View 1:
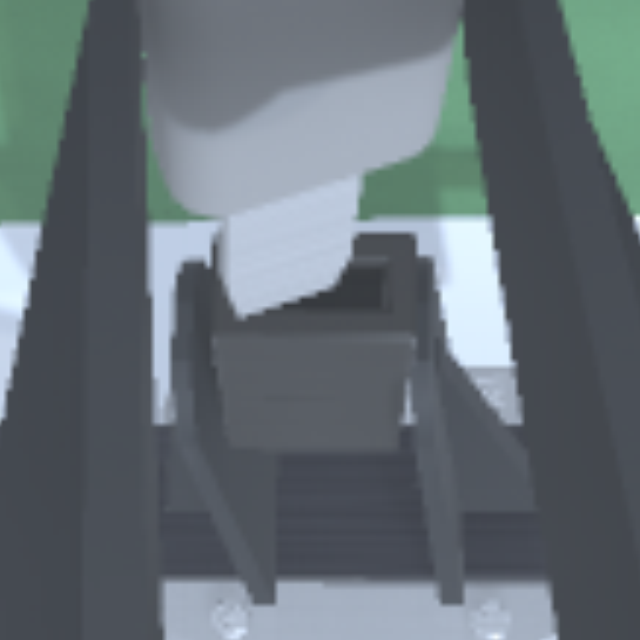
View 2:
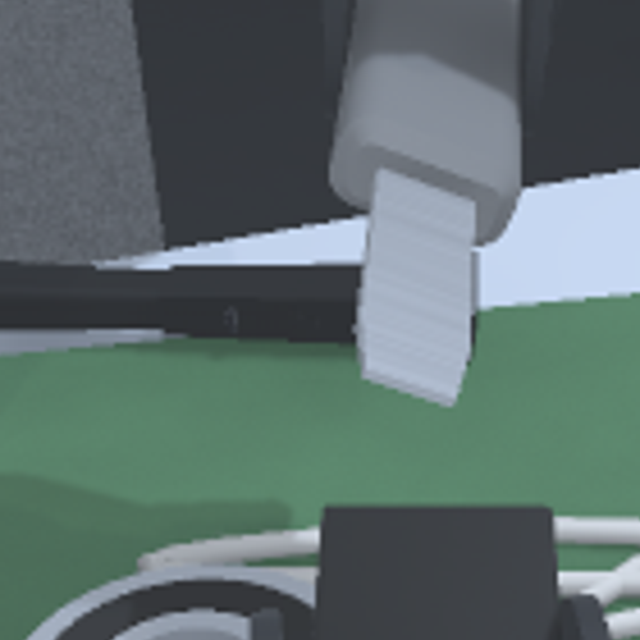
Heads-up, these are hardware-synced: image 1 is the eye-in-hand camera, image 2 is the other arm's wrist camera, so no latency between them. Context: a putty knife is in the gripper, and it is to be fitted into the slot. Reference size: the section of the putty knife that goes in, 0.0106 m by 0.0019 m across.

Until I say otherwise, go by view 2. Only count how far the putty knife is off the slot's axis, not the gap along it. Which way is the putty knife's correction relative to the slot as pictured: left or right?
Right
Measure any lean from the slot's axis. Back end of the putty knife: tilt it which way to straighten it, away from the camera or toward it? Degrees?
Toward the camera, 2.5°
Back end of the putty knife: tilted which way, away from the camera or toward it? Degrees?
Away from the camera, 2.5°
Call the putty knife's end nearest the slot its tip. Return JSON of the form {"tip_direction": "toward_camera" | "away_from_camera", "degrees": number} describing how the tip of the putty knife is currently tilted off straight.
{"tip_direction": "toward_camera", "degrees": 2.5}
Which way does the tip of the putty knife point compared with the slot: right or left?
Left
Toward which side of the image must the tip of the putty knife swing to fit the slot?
Right
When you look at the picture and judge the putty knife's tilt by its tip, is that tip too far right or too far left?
The tip is too far left.
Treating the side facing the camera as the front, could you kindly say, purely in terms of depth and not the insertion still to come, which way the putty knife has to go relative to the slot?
Toward the back
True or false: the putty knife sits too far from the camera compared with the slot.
False
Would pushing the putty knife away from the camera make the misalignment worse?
No
